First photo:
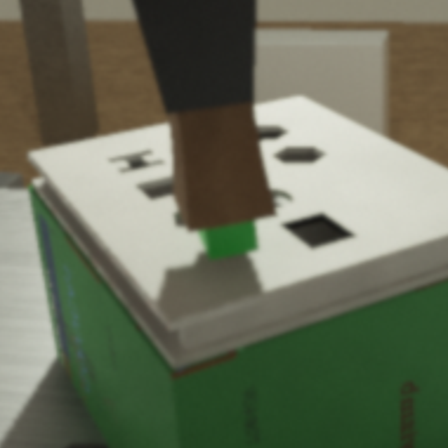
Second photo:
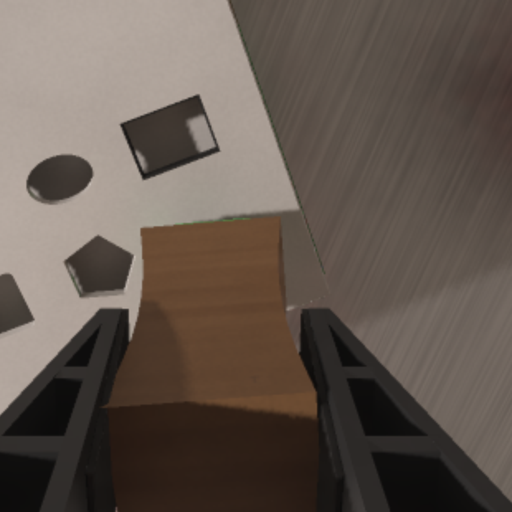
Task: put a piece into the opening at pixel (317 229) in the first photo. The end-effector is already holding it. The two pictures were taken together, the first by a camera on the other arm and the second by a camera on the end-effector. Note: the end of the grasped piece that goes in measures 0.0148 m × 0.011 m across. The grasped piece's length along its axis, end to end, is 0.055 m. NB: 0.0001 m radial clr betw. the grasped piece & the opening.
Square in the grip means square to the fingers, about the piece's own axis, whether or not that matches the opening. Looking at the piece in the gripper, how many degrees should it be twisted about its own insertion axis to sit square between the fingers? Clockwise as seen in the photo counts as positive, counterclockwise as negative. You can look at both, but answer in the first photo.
5°
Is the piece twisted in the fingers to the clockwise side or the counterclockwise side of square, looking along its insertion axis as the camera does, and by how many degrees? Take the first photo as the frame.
the counterclockwise side, 5 degrees
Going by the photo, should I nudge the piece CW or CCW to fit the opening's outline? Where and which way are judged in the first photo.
Nudge it 14° CCW.
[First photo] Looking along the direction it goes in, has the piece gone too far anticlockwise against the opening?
No
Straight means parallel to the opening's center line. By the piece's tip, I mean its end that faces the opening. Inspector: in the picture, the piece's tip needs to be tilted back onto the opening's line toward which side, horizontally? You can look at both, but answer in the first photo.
Left
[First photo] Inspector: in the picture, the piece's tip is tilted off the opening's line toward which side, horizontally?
Right
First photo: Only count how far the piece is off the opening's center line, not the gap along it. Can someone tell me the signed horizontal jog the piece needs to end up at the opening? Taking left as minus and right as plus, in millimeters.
+20.4 mm
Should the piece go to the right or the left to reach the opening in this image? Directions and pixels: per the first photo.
The right
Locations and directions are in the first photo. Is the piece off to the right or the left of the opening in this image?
The left
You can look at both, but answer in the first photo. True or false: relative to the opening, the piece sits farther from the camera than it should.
False
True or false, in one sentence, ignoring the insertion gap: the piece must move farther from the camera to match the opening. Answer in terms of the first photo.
True, it must move farther from the camera.
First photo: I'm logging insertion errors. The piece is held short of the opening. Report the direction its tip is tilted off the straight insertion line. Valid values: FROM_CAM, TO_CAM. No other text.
TO_CAM
